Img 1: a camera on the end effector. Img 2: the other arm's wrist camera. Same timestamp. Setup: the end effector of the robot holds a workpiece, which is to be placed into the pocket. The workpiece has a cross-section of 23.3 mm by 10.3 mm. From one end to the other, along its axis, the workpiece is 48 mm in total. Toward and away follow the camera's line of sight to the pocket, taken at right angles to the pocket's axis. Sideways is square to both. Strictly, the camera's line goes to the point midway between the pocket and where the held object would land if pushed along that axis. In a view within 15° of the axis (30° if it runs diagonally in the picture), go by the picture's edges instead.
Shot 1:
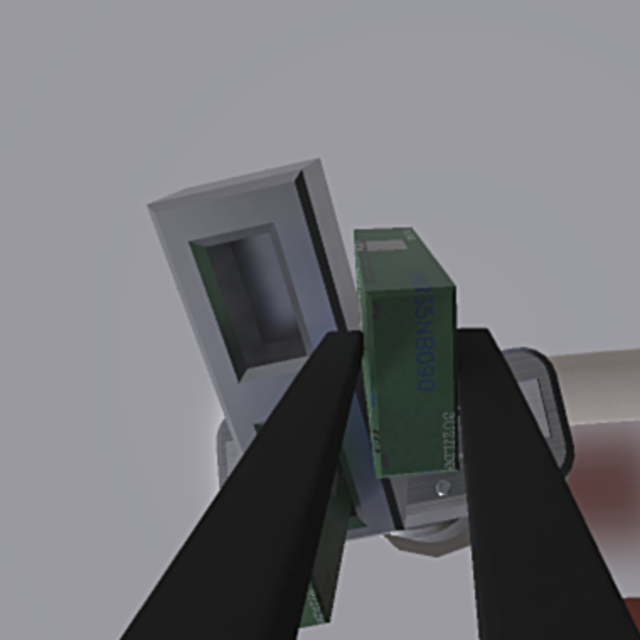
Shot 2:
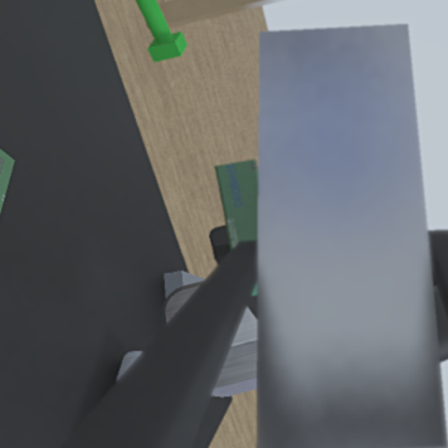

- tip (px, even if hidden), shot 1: (385, 291)
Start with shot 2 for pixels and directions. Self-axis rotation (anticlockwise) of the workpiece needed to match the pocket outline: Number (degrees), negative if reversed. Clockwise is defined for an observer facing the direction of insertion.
11
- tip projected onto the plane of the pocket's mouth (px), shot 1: (387, 282)
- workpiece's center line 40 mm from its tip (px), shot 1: (408, 364)
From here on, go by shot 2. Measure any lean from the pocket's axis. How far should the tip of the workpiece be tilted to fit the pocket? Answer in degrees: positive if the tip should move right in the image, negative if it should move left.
-7°
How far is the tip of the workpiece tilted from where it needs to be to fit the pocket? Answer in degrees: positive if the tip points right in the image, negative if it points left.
+7°
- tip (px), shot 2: (243, 203)
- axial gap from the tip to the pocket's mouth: 6.6 mm
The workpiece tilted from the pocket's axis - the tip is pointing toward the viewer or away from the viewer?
toward
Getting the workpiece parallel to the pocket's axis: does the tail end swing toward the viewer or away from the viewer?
toward
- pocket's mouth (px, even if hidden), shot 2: (348, 182)
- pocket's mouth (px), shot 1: (255, 306)
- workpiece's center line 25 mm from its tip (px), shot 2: (252, 237)
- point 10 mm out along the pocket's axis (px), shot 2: (350, 199)
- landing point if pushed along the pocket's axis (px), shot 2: (236, 192)
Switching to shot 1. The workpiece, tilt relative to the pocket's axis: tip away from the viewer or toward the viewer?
away
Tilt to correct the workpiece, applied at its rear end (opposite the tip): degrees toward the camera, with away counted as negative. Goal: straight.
-6°
